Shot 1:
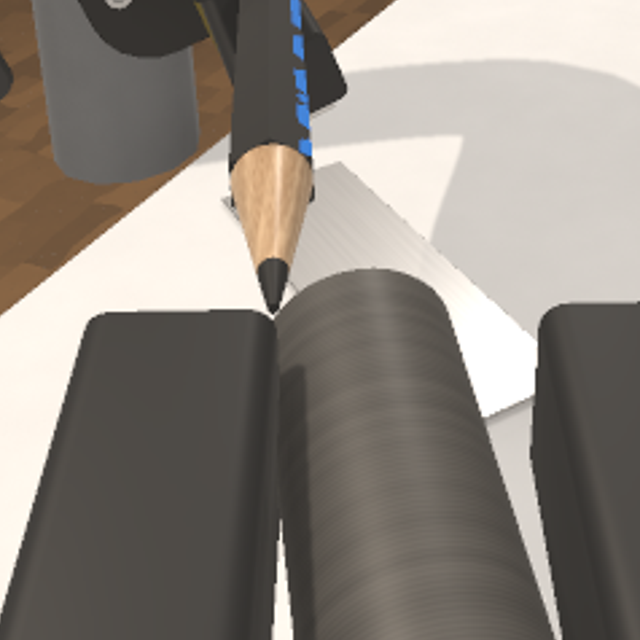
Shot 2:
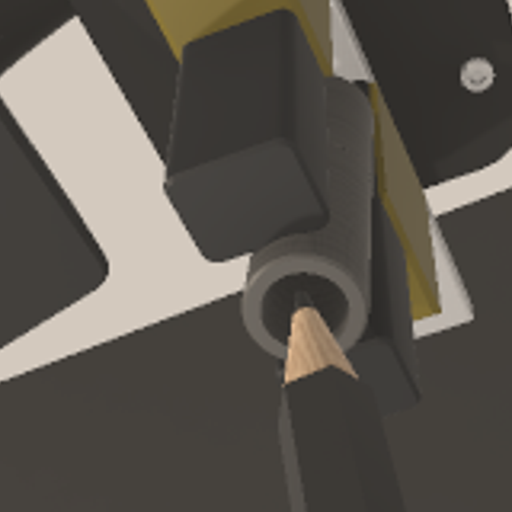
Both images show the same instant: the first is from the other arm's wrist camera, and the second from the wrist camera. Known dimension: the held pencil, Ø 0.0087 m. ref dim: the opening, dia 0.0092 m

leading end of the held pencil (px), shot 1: [273, 308]
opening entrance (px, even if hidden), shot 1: [357, 340]
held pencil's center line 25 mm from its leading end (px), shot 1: [271, 150]
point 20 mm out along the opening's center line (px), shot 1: [319, 165]
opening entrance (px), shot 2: [305, 312]
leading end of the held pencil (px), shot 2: [301, 293]
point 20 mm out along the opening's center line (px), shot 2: [293, 424]
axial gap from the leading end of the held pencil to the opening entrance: 6.3 mm
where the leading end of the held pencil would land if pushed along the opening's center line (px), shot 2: [304, 263]
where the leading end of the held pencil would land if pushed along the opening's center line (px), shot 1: [281, 374]
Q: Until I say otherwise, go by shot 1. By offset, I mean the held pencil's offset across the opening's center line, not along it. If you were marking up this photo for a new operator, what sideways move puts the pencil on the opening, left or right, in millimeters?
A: Right, 5.5 mm
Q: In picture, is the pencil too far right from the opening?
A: No
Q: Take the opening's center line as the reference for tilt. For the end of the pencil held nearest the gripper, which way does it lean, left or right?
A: right
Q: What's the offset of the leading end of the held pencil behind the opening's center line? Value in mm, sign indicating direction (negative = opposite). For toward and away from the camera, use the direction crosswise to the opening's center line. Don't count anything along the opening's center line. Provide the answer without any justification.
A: 1.6
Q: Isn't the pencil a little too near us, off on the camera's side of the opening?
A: No
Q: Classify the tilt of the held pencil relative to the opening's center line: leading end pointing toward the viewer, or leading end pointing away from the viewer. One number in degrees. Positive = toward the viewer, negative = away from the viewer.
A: 9
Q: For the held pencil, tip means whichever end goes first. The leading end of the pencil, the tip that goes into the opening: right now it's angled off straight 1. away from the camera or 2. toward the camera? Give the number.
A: 2
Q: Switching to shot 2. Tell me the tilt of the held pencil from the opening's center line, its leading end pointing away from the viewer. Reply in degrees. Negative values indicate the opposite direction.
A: 0
